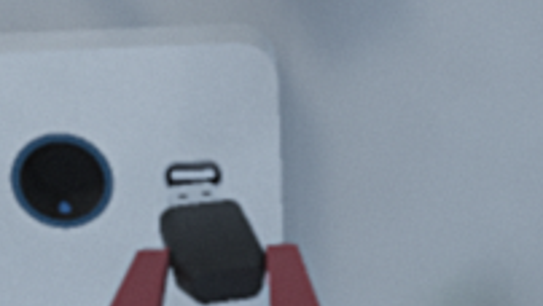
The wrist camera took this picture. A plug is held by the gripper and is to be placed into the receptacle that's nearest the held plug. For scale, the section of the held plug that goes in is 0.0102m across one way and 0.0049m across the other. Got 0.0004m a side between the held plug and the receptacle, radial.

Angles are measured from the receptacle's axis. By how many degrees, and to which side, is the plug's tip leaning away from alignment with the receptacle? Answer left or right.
12 degrees, left
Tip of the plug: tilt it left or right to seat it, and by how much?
Right by 12°
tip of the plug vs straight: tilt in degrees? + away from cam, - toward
+2°
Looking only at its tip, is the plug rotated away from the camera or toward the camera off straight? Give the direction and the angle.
Away from the camera, 2°
